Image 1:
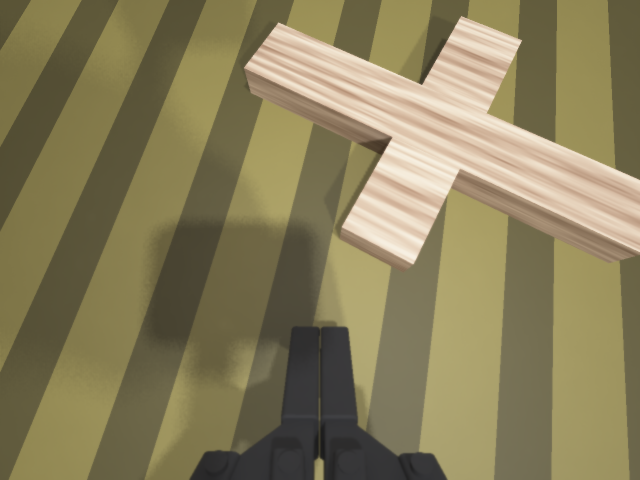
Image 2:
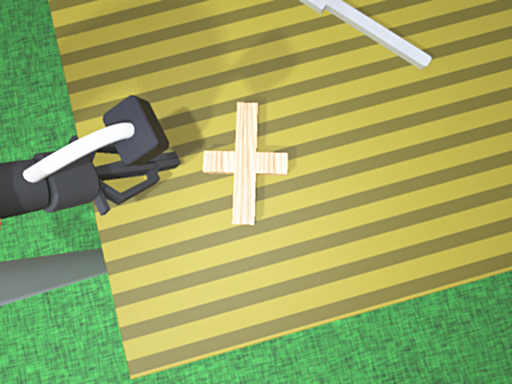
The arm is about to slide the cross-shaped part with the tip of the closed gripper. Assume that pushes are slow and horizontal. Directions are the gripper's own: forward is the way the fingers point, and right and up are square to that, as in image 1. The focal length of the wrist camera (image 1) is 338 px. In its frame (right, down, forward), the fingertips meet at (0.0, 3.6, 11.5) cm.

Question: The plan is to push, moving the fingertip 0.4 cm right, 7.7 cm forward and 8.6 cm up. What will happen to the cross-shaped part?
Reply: It slides, and turns clockwise by about 40° (seen from above).

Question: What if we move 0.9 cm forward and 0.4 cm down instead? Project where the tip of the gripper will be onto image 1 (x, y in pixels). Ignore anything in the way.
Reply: (320, 337)

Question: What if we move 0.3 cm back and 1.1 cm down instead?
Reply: (319, 377)

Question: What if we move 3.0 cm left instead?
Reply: (232, 345)
